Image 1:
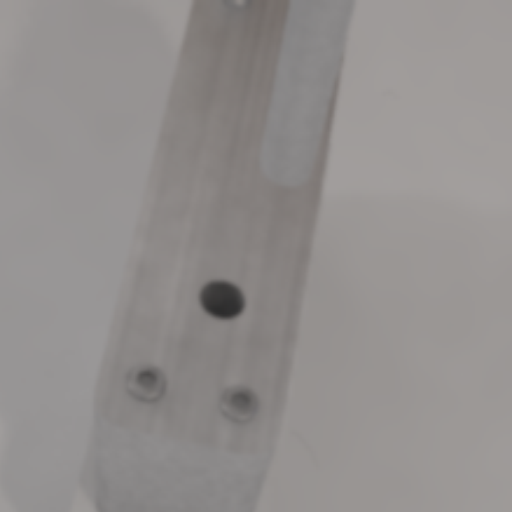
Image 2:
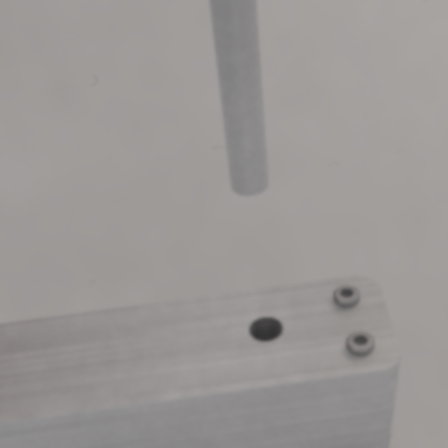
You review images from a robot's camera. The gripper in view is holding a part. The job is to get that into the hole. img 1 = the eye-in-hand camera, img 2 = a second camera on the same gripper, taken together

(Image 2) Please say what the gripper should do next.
Move the part 3 mm to the near side. Then guide it straight in.
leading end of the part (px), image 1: x=285, y=165
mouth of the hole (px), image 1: x=222, y=299
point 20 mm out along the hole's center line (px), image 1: x=244, y=176
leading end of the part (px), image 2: x=249, y=184
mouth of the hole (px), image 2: x=266, y=329
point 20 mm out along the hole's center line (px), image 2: x=256, y=217
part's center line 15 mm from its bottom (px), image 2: x=239, y=67
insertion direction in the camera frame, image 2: [0.07, 0.62, 0.78]
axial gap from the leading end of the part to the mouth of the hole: 23 mm
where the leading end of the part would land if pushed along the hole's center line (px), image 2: x=261, y=312
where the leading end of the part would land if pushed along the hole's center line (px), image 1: x=253, y=305
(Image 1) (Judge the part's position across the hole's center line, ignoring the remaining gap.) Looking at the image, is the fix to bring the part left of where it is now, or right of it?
The fix is to bring it left.
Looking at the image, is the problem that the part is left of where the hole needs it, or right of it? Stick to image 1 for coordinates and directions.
It's right of it.
